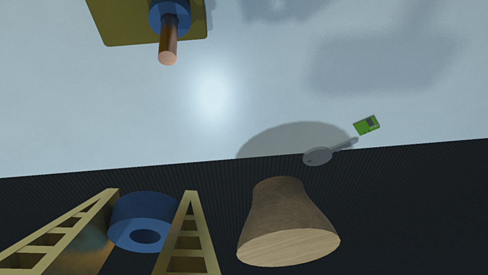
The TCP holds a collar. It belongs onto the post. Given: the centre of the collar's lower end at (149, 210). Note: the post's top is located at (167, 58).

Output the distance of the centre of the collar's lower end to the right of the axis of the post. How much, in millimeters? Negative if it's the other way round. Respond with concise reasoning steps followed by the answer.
Leading end at (149, 210), post at (167, 58)
Gap along the axis ≈ 78.9 mm
Pushed straight on, it lands at (162, 54)
Its miss has a component of 5.3 px left
Scale that way ≈ 2.21 px/mm
Offset = 5.3 / 2.21 = 2.4 mm
Answer: -2.4
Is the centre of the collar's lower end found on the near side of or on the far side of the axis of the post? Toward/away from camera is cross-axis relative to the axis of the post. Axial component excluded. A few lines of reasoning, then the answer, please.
Leading end at (149, 210), post at (167, 58)
Gap along the axis ≈ 78.9 mm
Pushed straight on, it lands at (162, 54)
Its miss has a component of 3.7 px to the near side
Scale that way ≈ 1.7 px/mm
Offset = 3.7 / 1.7 = 2.2 mm
Answer: near side
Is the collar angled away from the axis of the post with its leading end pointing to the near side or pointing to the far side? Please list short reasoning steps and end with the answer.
If it were straight, the collar would be seen about 64° from end-on
It's seen about 58° from end-on
Its tail end leans 64 - 58 = 6° to the near side, so its leading end points to the far side
Answer: far side
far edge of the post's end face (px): (166, 65)
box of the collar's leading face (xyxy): [114, 190, 183, 227]
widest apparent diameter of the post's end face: 19 px
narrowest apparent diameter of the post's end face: 14 px
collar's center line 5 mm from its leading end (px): (147, 224)
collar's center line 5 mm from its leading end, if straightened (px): (148, 224)
